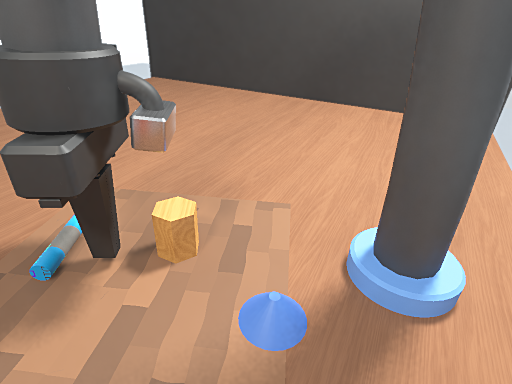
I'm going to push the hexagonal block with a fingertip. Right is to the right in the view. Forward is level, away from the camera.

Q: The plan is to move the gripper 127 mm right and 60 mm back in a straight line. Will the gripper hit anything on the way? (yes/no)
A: yes
